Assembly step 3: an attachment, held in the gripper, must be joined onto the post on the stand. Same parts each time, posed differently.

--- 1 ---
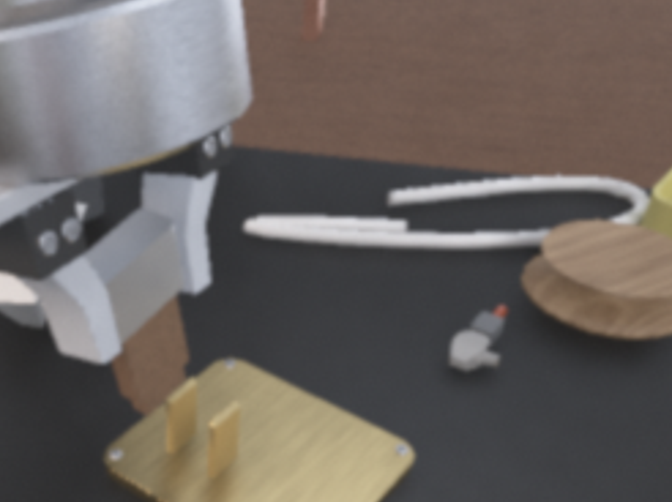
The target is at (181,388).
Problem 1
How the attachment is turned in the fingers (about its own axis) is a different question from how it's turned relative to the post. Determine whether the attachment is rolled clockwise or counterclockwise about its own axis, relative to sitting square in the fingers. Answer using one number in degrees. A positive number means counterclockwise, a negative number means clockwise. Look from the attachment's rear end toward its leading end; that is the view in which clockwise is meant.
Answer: -4.4
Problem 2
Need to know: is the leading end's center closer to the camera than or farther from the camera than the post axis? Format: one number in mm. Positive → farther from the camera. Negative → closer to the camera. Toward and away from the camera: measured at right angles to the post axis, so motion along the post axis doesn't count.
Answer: -8.0
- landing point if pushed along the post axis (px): (160,404)

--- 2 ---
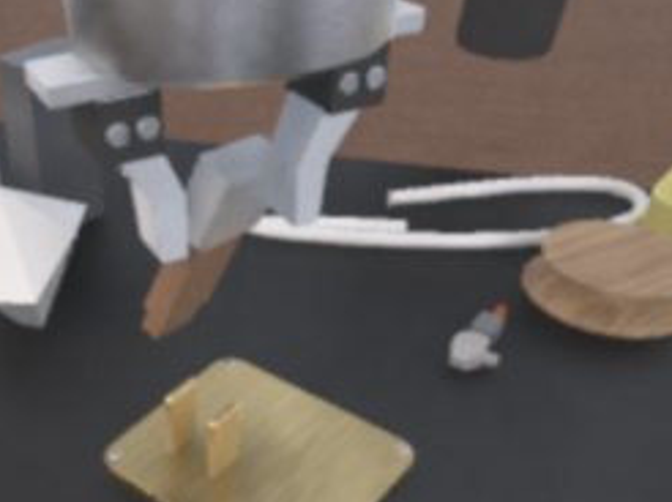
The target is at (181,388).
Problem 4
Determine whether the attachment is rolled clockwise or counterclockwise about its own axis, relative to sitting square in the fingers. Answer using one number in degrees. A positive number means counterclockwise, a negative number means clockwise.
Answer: 25.4
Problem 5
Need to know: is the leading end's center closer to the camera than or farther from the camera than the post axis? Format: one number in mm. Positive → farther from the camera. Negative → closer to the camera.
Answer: 4.6
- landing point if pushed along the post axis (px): (167,380)

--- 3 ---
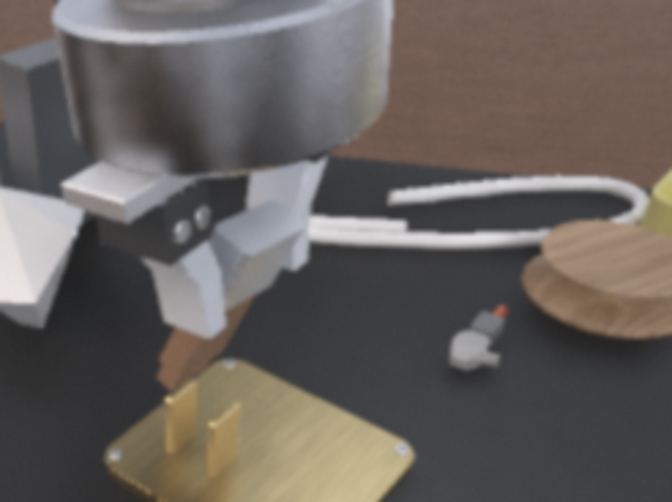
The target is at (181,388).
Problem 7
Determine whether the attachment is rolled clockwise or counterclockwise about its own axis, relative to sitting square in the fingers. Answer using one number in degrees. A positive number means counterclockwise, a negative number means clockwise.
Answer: -2.4
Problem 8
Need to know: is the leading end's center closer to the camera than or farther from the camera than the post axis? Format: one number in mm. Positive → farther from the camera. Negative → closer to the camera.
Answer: -0.1
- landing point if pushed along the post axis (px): (181,388)

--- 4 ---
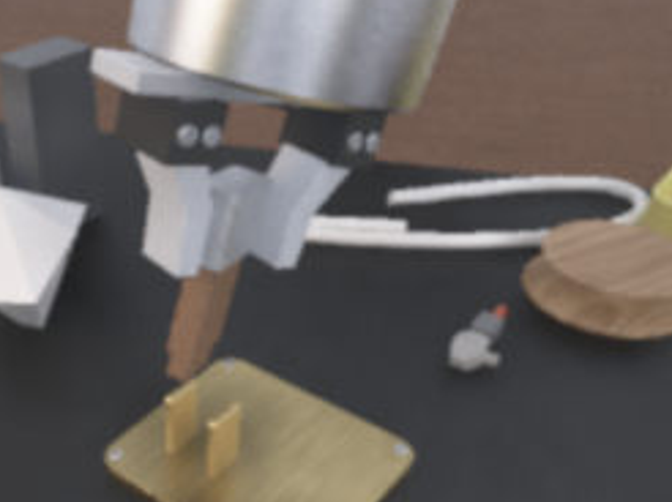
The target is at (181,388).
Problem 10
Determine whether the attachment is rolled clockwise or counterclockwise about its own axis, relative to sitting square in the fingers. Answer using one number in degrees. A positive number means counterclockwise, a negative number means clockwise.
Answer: 28.7
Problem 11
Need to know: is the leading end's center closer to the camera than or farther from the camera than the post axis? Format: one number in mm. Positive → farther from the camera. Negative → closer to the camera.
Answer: -2.3
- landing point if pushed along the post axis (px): (187,392)

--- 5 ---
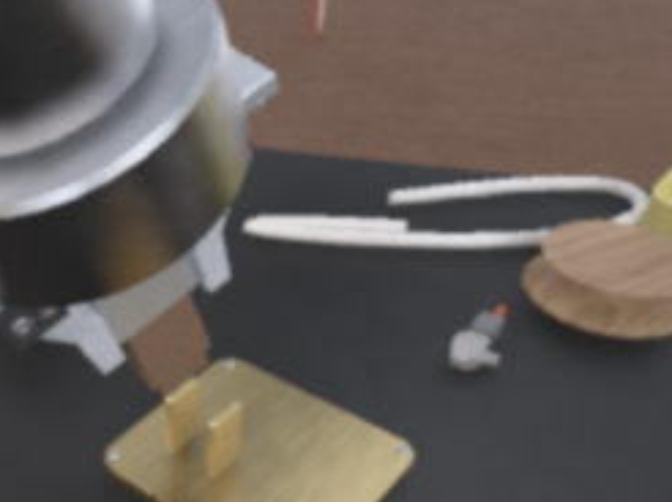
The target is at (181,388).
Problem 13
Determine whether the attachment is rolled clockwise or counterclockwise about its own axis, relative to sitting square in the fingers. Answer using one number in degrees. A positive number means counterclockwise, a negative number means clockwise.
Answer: 0.0
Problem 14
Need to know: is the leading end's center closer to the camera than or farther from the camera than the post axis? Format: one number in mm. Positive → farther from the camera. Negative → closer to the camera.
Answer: 0.2
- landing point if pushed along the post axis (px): (181,388)

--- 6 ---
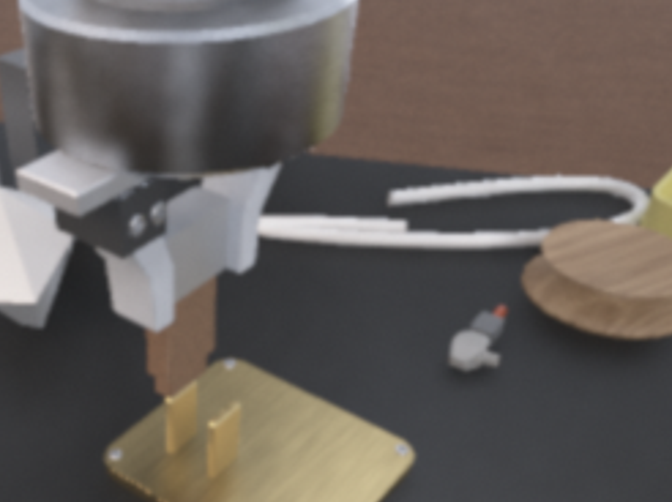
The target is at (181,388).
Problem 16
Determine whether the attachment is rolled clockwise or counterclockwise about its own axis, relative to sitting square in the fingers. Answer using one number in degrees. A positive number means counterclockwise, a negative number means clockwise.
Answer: 0.0
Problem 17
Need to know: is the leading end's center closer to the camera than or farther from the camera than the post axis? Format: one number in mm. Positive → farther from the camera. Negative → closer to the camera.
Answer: 0.0
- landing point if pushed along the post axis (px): (181,388)

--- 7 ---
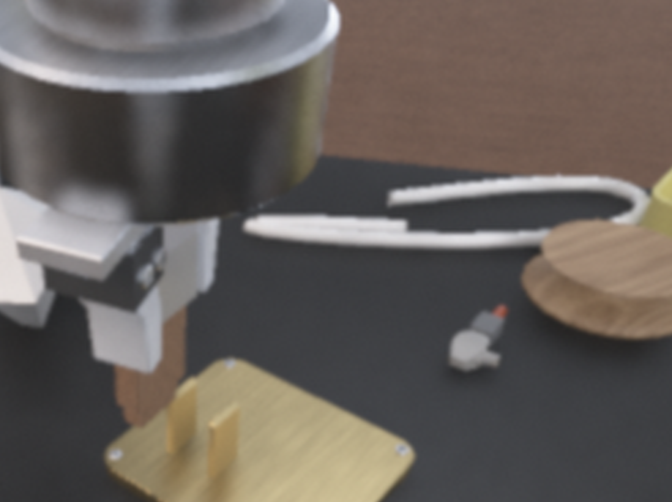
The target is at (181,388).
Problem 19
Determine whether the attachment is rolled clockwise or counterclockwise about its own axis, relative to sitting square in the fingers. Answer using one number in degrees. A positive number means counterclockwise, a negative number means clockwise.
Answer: -14.4
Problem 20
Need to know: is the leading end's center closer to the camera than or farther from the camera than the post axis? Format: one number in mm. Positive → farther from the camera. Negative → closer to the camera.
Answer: -13.0
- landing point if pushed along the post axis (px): (151,414)

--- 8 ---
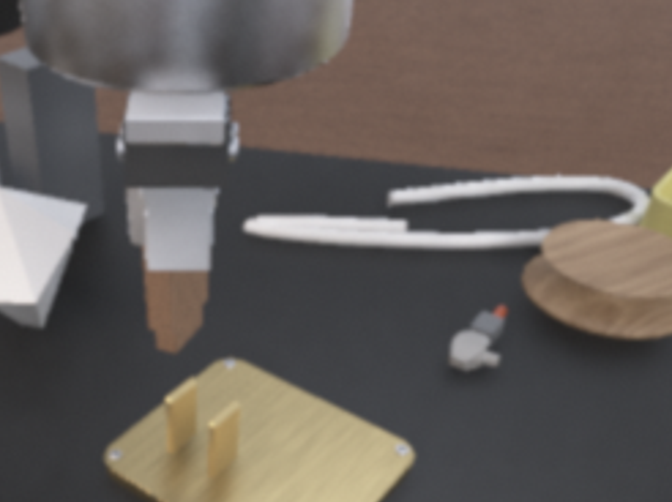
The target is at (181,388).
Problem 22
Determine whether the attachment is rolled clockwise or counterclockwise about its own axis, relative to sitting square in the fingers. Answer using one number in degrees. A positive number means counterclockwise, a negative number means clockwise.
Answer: -25.7
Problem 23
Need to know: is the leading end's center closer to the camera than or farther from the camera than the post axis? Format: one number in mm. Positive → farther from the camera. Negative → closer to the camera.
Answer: 1.8
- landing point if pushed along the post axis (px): (180,385)
